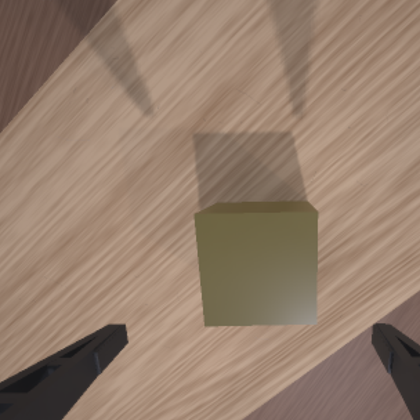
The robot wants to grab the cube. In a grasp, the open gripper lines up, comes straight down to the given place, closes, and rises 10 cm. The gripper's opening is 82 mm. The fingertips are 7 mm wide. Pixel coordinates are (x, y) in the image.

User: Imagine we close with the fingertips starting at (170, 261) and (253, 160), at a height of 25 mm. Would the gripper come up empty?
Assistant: Yes.
